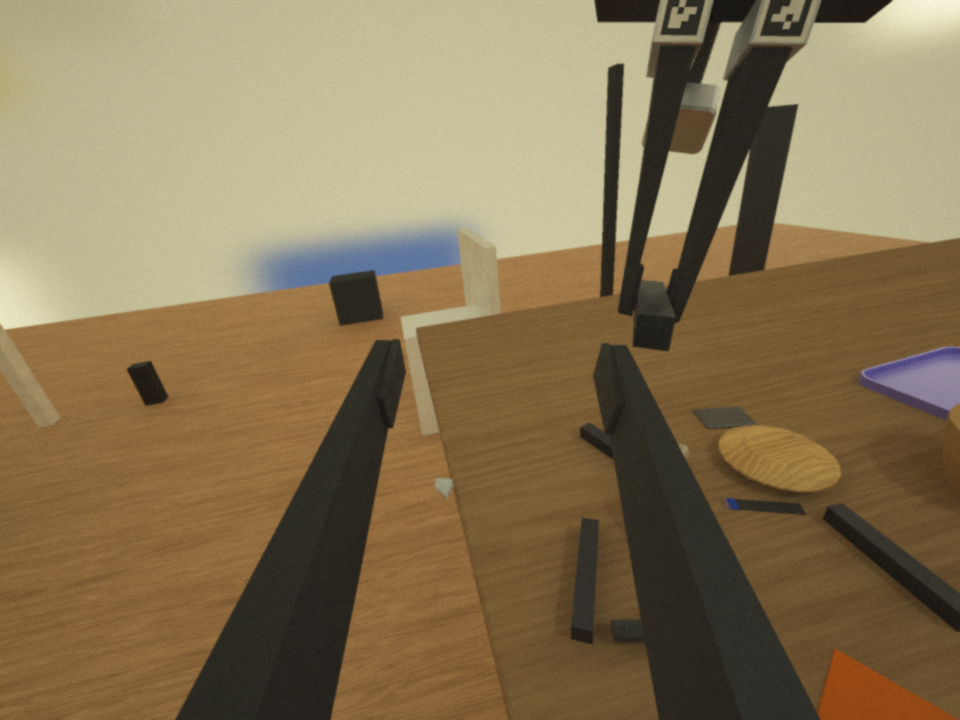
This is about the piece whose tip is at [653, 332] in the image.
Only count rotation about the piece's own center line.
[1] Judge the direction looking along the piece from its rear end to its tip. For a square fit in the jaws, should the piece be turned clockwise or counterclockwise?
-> counterclockwise
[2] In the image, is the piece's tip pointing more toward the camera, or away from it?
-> toward
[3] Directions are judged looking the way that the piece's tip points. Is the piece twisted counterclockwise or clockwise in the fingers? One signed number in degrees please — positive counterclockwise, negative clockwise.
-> -5
